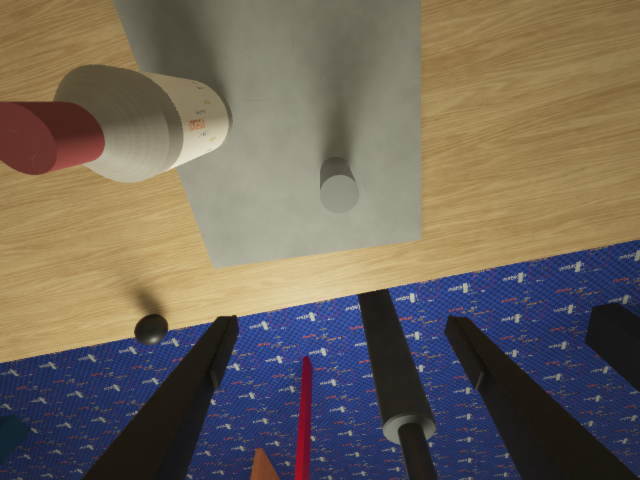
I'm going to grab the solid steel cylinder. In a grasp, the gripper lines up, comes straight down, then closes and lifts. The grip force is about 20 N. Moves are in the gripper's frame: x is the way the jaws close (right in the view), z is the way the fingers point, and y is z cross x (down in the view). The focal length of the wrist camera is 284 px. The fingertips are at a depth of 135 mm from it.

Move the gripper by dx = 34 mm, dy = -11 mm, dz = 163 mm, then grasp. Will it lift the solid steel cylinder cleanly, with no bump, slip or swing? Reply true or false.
false

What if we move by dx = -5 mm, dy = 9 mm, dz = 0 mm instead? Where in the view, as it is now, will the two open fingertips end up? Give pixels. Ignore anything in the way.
(230, 336) and (431, 337)

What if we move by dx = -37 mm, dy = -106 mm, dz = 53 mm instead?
(162, 76) and (367, 76)

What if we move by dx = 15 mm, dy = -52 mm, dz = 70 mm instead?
(281, 179) and (441, 179)

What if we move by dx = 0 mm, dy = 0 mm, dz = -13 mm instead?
(230, 343) and (457, 344)

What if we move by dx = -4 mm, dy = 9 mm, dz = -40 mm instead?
(201, 418) and (472, 419)

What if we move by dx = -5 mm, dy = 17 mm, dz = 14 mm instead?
(239, 329) and (419, 329)

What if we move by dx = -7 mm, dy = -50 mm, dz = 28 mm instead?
(226, 205) and (428, 205)

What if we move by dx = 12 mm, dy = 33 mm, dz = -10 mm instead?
(266, 387) and (465, 388)
